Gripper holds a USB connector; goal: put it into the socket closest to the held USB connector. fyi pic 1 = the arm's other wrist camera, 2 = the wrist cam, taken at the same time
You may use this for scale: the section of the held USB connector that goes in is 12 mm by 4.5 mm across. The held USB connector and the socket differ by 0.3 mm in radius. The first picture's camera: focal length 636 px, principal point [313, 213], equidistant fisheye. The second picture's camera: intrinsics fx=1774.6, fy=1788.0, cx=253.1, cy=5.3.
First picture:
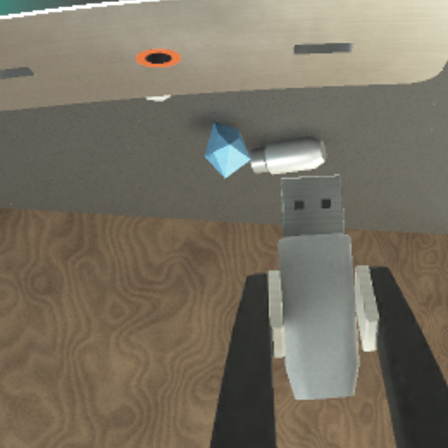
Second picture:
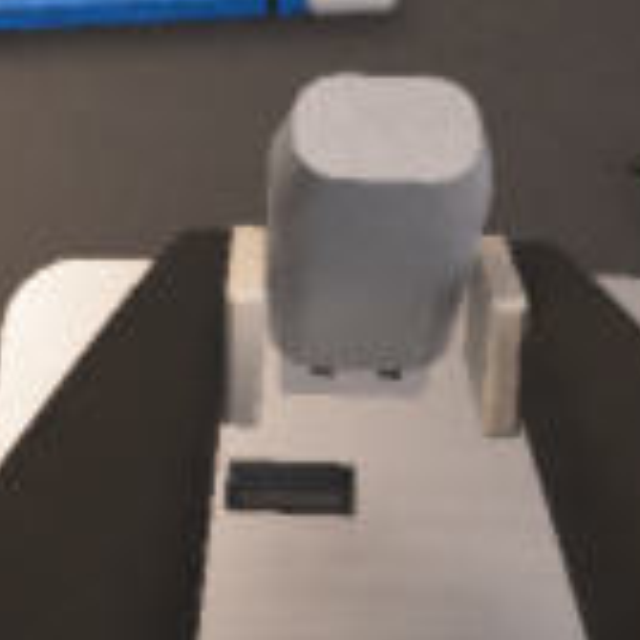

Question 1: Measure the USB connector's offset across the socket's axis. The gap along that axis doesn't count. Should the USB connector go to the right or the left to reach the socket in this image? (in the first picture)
The right

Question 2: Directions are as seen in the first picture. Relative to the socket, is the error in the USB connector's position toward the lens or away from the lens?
Away from the lens
